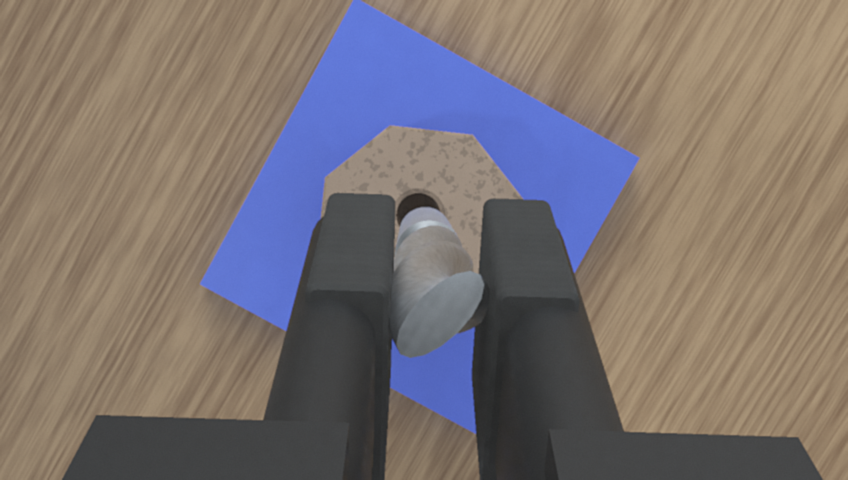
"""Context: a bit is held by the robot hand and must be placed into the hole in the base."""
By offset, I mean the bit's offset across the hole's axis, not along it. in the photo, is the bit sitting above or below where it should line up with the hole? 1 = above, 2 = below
2

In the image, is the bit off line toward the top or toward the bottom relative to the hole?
Toward the bottom

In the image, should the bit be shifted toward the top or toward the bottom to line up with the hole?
Toward the top

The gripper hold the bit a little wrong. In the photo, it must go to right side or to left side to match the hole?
Left side

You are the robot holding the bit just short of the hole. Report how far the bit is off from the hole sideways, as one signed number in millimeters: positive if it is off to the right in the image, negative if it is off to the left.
+1.2 mm
